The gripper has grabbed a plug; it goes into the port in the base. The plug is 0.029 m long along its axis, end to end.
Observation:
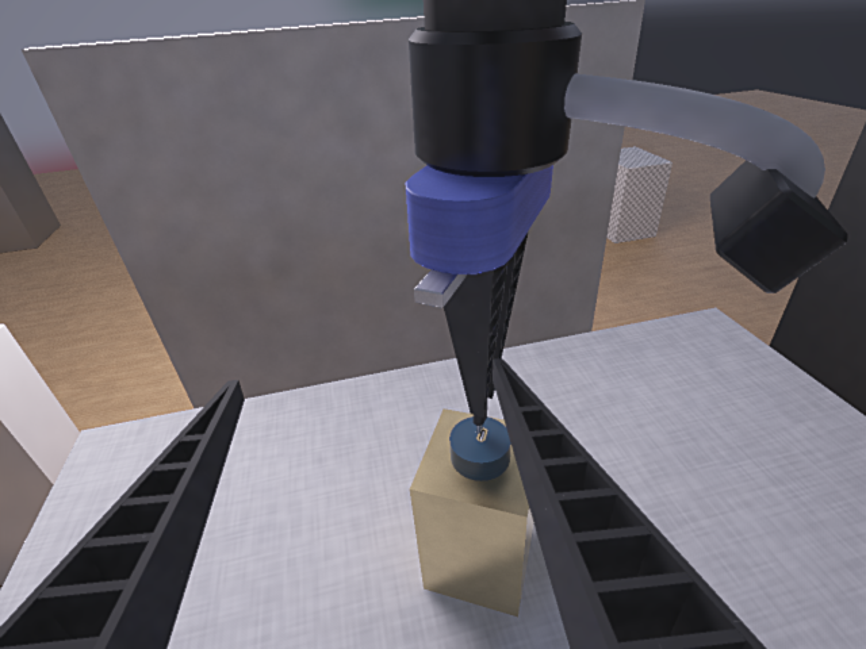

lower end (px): [479, 430]
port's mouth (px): [482, 434]
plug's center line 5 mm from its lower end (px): [479, 423]
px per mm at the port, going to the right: 1.7
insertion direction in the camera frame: [0.06, 0.82, 0.58]
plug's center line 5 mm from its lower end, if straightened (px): [479, 424]
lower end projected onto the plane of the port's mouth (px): [479, 434]
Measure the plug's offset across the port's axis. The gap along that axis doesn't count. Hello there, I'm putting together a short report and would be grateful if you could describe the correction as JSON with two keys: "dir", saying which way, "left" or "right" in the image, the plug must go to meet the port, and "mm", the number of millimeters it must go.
{"dir": "right", "mm": 1.5}
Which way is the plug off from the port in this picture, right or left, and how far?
Left, 1.5 mm
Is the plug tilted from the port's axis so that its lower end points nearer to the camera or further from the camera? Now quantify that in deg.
Hard to tell from this view: probably between 28.0° nearer and 1.0° further. A closer look or another angle would help.
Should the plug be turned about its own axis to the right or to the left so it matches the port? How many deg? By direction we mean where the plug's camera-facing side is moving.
Unclear from this view: somewhere between 6.0° left and 24.0° right. A closer look or another angle would help.
